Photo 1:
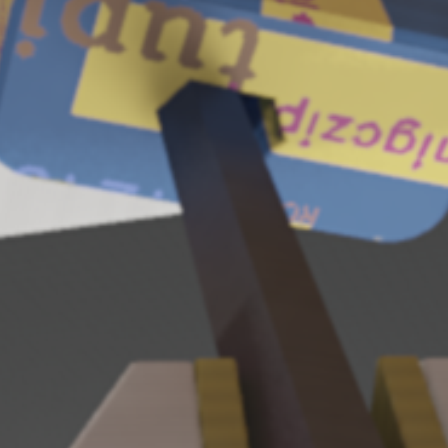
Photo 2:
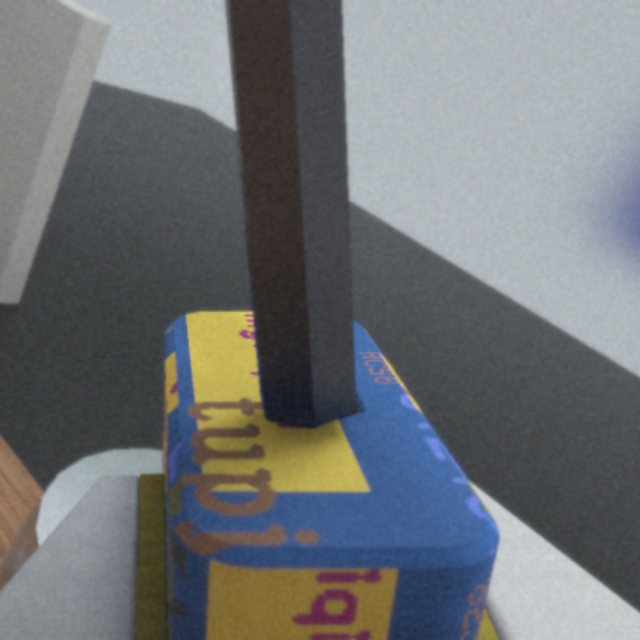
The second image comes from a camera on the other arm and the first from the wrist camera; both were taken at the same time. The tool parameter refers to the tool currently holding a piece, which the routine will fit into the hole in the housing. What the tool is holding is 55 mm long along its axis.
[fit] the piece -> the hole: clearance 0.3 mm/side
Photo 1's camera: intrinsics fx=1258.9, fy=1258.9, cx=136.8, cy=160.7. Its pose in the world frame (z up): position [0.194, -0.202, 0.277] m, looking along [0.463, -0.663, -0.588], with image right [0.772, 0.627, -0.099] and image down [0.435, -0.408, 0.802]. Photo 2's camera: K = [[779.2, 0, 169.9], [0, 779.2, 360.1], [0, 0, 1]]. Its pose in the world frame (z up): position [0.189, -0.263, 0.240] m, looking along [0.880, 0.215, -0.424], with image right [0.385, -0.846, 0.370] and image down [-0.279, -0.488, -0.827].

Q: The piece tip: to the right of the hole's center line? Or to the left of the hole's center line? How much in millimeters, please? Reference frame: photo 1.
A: 3 mm left

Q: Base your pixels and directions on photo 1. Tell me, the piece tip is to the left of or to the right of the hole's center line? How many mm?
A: 3 mm left

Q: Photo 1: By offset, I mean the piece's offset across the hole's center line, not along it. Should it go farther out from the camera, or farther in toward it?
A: Farther out from the camera, 2 mm.

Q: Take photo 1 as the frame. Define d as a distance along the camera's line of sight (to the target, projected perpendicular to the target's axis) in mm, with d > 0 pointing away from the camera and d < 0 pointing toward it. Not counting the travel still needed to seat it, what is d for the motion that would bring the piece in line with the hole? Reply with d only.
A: 2

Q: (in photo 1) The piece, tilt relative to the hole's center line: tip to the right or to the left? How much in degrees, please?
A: 4° left

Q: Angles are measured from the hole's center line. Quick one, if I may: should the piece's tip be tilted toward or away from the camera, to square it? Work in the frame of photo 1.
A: Toward

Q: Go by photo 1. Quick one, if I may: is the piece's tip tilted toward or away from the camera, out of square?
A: Away
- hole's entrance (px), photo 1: (236, 131)
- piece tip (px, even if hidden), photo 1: (200, 118)
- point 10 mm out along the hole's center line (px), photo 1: (253, 207)
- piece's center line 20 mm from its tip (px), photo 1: (244, 252)
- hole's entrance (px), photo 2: (311, 397)
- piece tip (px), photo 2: (307, 407)
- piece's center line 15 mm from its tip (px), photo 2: (293, 201)
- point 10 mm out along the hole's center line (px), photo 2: (323, 272)
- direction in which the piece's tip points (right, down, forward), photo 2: [0.13, 0.91, 0.40]
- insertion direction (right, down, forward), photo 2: [-0.02, 0.92, 0.40]
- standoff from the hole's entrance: 1 mm
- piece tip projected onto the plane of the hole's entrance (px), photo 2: (306, 418)
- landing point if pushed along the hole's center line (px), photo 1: (198, 112)

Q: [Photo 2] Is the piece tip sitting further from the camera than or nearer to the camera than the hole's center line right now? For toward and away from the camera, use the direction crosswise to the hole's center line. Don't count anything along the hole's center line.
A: nearer

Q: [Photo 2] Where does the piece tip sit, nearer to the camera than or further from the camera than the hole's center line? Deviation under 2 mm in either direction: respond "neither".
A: nearer
